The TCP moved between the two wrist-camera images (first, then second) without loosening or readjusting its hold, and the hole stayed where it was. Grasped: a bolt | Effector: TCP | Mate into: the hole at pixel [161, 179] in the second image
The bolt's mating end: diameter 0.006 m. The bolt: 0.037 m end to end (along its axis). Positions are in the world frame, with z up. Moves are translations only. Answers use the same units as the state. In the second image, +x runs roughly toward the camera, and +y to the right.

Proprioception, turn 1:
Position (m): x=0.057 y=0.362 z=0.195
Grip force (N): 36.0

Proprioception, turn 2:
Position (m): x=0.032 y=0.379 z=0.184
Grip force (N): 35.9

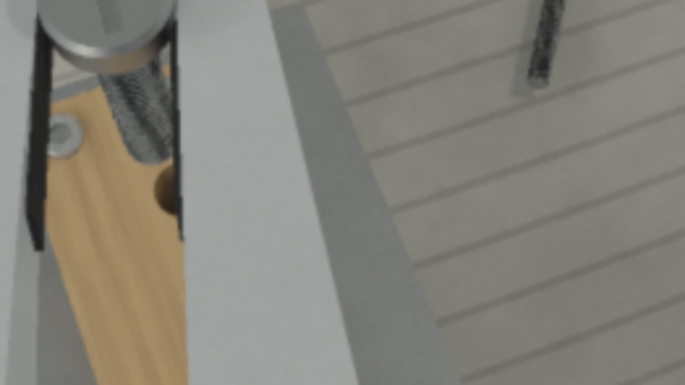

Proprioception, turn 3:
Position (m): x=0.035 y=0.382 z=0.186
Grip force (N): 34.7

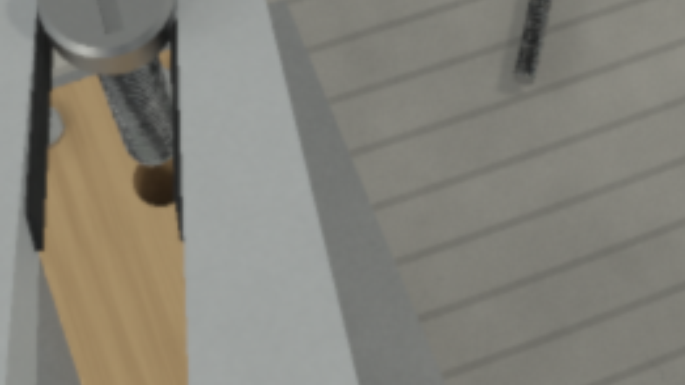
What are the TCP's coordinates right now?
x=0.035 y=0.382 z=0.186
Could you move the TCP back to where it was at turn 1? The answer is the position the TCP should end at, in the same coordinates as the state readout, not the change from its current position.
x=0.057 y=0.362 z=0.195
